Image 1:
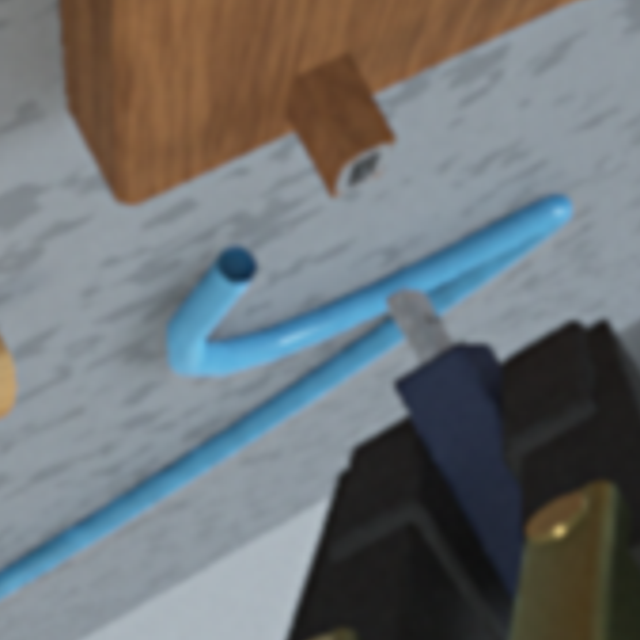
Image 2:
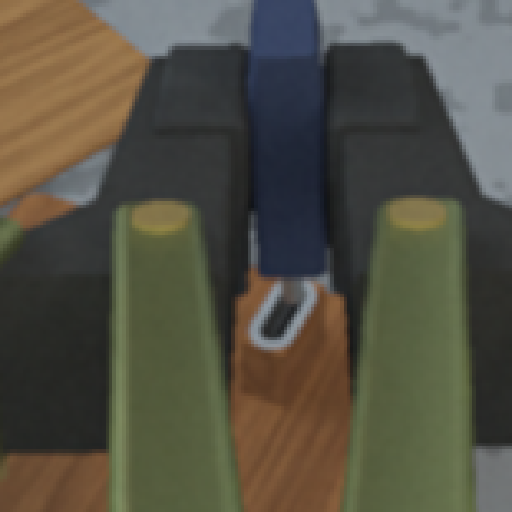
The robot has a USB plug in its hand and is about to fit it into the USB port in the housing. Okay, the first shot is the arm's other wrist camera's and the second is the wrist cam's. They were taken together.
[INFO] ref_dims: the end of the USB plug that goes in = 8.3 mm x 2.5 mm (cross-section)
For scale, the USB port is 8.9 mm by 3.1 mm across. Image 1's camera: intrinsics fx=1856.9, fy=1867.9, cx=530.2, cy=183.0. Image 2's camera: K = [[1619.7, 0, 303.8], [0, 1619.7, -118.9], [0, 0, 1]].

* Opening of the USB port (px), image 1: (363, 169)
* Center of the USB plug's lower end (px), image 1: (403, 294)
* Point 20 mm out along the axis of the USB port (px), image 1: (464, 351)
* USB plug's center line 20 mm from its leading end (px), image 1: (513, 487)
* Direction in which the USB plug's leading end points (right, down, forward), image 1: [-0.50, -0.85, 0.17]
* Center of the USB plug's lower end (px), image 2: (292, 275)
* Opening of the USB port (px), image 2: (283, 312)
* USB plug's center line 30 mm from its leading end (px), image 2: (285, 68)
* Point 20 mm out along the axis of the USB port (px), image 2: (280, 191)
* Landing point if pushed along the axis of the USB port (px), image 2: (294, 355)
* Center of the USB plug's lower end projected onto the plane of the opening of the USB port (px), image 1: (334, 169)
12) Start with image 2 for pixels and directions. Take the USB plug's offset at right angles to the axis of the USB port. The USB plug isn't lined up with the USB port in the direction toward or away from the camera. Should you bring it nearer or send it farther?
Farther
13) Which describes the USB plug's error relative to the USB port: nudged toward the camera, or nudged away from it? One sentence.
It's nudged toward the camera.
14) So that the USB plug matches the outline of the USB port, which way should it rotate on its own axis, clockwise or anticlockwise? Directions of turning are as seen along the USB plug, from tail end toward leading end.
Clockwise
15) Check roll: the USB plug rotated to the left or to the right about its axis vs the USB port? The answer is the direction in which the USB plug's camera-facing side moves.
Right
